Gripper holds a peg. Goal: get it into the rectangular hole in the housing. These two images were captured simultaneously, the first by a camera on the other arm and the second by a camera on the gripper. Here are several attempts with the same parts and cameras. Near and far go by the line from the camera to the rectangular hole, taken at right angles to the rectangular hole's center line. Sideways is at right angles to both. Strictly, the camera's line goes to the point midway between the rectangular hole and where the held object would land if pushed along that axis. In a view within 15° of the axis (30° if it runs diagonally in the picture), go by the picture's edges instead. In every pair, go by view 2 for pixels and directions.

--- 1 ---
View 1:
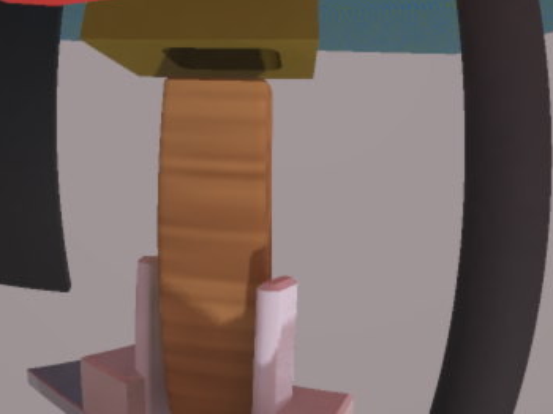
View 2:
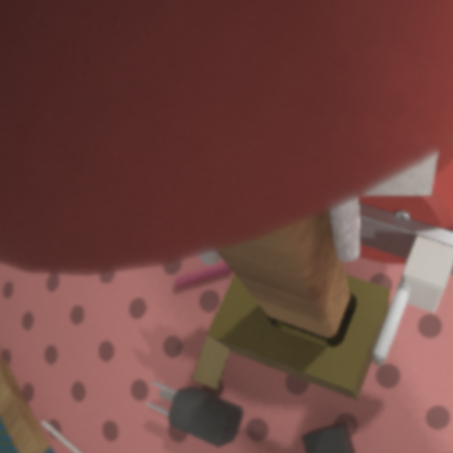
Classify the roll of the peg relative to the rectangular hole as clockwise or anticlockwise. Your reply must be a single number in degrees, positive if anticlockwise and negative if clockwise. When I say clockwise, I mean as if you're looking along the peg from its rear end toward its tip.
0
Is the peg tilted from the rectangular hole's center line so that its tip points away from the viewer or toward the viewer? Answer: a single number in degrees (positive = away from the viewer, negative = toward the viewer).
0

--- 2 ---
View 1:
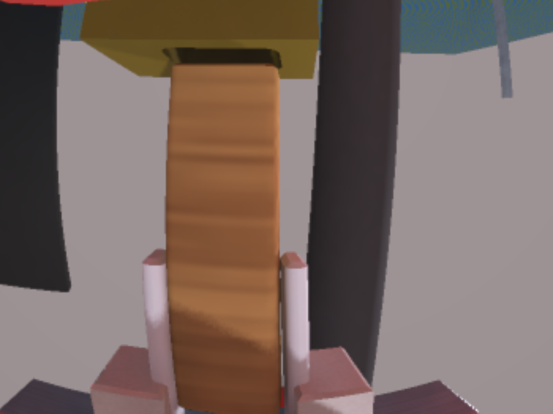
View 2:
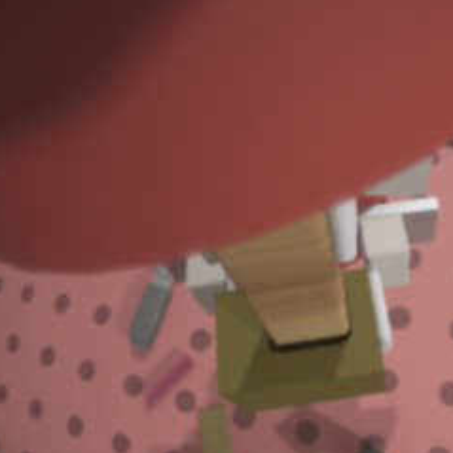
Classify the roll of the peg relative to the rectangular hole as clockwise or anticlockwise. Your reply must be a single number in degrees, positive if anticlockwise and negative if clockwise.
0
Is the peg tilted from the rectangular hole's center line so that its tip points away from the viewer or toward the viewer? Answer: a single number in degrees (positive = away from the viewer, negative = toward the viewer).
0

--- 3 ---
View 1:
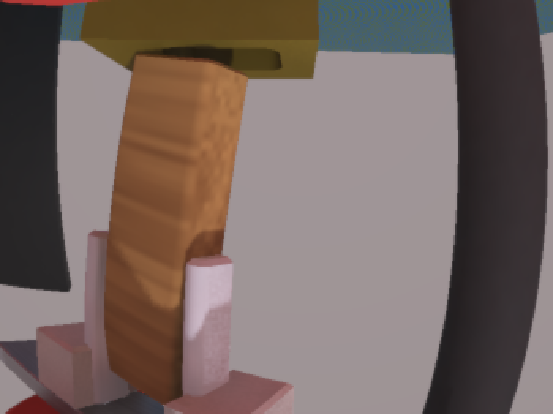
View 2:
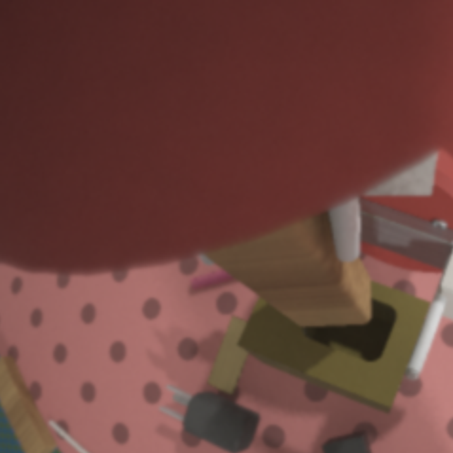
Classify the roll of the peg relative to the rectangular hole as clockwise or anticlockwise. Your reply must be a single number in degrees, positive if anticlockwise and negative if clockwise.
22

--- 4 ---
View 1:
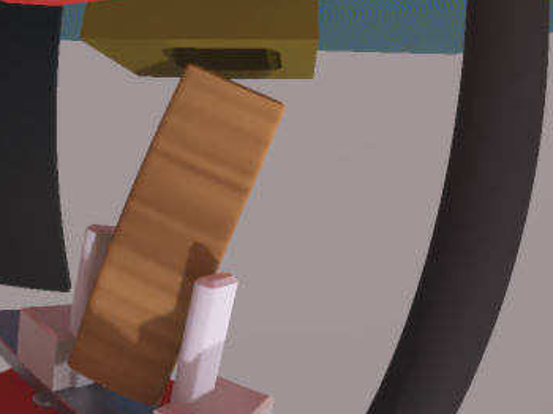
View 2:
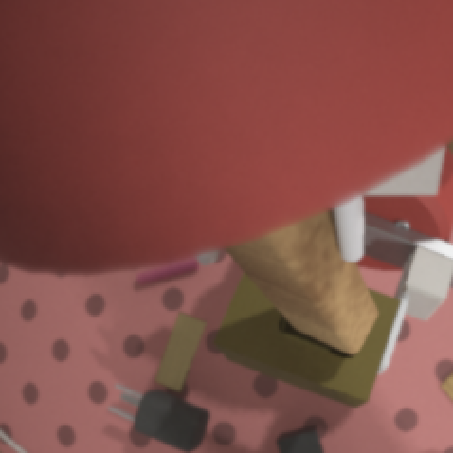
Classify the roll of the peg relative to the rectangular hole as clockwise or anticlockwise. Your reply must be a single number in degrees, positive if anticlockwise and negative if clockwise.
-9
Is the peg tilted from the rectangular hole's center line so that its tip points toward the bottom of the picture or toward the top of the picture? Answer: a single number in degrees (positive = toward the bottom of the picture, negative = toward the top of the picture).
8

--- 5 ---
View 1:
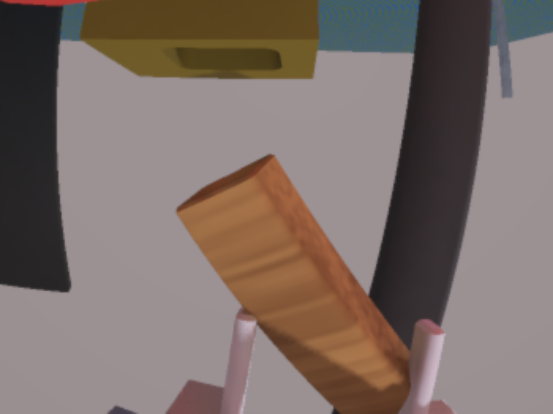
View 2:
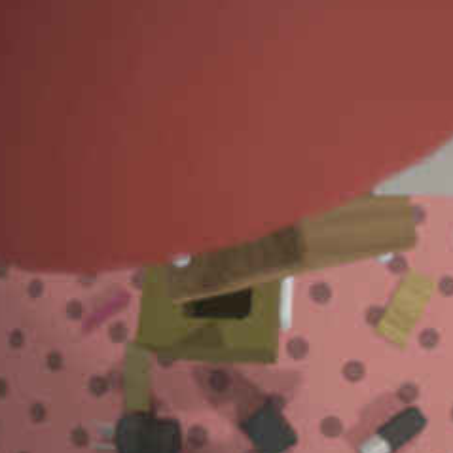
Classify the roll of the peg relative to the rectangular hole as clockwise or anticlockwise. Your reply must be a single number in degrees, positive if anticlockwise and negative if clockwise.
19
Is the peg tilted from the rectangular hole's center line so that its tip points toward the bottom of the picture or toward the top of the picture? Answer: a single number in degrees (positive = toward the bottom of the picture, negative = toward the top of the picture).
-10

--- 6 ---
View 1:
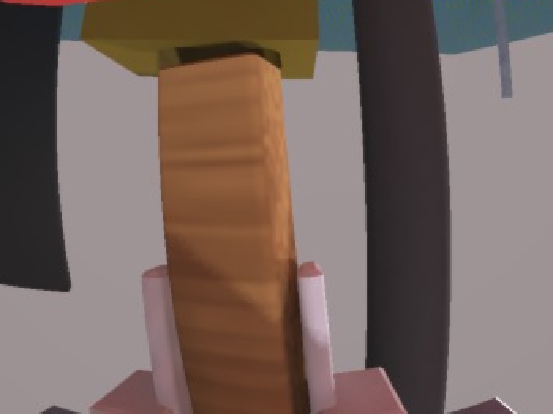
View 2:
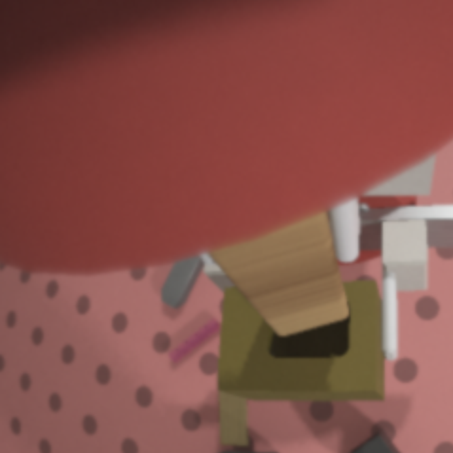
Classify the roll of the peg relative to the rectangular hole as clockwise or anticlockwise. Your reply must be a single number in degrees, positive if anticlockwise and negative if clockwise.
16
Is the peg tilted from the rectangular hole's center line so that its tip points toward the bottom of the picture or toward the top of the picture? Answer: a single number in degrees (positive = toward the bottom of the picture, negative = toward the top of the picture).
0
